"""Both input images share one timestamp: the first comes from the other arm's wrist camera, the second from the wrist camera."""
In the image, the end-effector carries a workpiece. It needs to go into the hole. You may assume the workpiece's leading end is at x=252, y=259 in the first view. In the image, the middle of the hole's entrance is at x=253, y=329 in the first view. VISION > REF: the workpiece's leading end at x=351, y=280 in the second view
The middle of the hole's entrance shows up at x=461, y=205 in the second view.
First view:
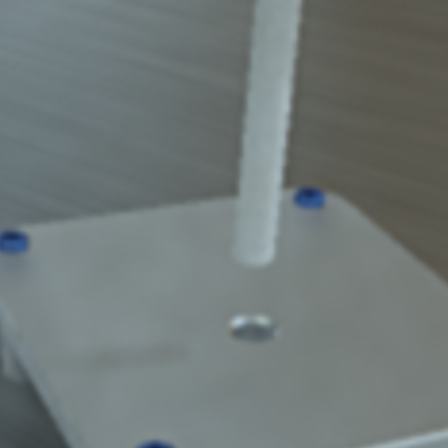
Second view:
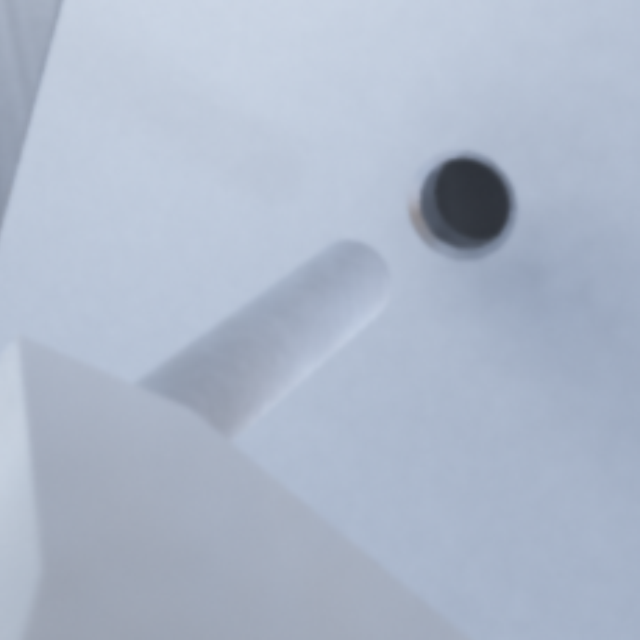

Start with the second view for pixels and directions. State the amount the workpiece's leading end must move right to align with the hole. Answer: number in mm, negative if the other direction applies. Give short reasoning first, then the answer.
Tip at x=351, y=280, hole at x=461, y=205
Gap along the axis ≈ 10.2 mm
Pushed straight in, it lands at x=413, y=240
Its miss has a component of 47.2 px left
Scale that way ≈ 18.35 px/mm
Offset = 47.2 / 18.35 = 2.6 mm
=> 2.6
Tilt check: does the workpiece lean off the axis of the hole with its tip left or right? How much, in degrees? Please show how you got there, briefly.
Tip at x=351, y=280
20 mm back along its center line: x=230, y=375
If it were straight, that would be at x=195, y=379
The difference has a component of 34.5 px right
At about 22.27 px/mm, that's 34.5 / 22.27 = 1.5 mm
Its tail end leans asin(1.5 / 20) = 4° that way, so its tip points left
=> Left, 4°
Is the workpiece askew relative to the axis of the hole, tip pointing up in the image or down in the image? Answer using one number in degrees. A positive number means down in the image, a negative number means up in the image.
1
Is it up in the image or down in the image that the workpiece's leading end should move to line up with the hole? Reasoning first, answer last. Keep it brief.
Tip at x=351, y=280, hole at x=461, y=205
Gap along the axis ≈ 10.2 mm
Pushed straight in, it lands at x=413, y=240
Its miss has a component of 39.8 px down in the image
Scale that way ≈ 18.54 px/mm
Offset = 39.8 / 18.54 = 2.1 mm
=> Up
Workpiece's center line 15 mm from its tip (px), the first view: x=267, y=116
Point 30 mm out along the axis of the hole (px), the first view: x=267, y=59
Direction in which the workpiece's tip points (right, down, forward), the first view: [-0.08, 0.81, 0.57]
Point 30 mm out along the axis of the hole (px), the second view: x=254, y=335
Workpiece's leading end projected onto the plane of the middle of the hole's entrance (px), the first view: x=248, y=343
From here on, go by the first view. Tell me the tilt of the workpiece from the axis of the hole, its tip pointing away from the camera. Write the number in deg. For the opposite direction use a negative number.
-4
